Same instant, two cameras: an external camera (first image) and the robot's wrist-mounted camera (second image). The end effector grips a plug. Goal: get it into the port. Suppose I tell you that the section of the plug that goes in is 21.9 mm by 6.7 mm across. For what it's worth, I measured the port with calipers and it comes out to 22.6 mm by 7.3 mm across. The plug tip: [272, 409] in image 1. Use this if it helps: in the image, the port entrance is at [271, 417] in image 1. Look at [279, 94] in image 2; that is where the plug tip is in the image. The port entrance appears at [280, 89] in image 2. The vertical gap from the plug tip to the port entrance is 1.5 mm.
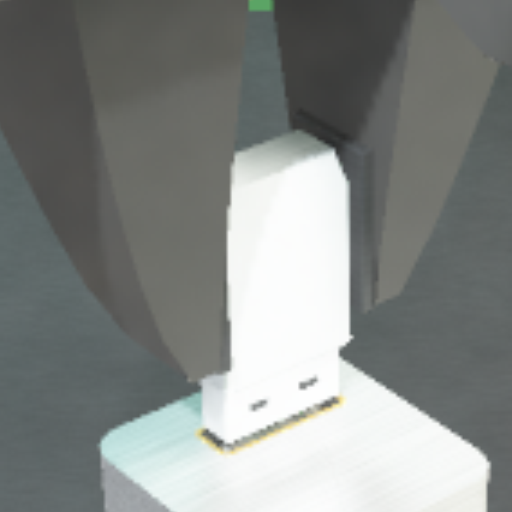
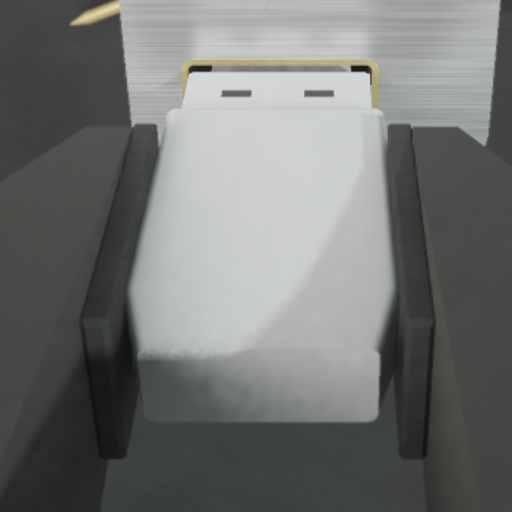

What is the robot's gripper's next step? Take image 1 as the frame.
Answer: It's lined up and straight, so slide it straight in.
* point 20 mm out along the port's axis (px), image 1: [267, 306]
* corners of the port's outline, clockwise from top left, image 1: [198, 432], [314, 381], [342, 401], [226, 453]
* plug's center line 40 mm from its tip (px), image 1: [263, 180]
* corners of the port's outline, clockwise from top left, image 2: [187, 64], [372, 64], [370, 113], [191, 113]
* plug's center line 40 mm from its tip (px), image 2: [261, 356]
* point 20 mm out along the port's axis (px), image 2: [272, 196]
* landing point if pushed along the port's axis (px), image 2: [280, 87]
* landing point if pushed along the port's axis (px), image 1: [272, 417]
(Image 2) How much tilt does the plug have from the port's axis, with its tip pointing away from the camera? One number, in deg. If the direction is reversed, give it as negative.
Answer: -0.1
